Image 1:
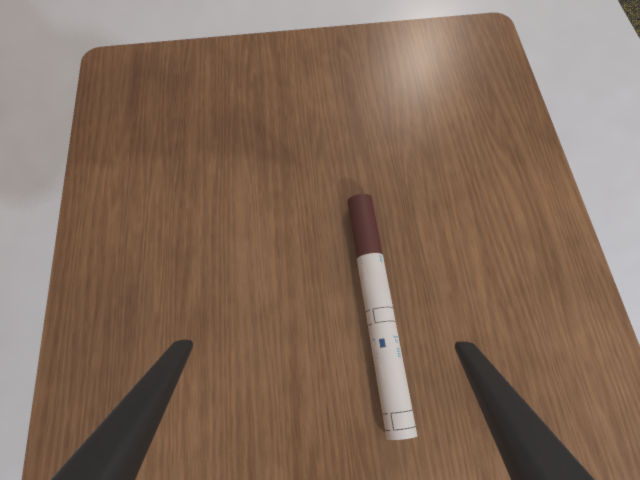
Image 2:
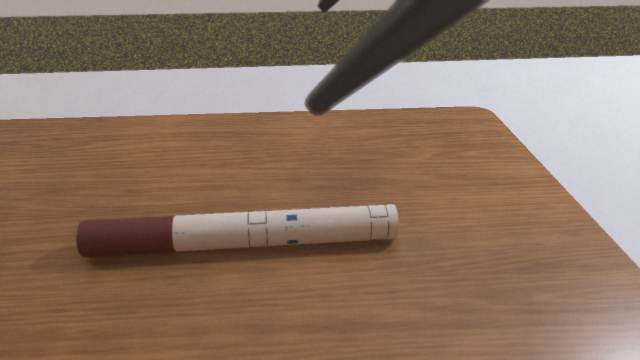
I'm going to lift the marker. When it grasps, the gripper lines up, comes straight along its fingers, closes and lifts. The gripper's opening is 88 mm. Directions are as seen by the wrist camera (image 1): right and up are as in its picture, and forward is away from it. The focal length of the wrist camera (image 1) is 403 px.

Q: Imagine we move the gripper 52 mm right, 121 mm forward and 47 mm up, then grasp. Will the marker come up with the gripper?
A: Yes.

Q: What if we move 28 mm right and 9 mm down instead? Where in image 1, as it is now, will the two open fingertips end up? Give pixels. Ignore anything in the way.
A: [276, 369] and [538, 371]

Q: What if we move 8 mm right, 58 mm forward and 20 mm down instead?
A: [248, 353] and [431, 354]

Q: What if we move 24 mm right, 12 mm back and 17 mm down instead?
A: [259, 409] and [546, 411]

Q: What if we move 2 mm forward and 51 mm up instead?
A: [194, 193] and [452, 194]
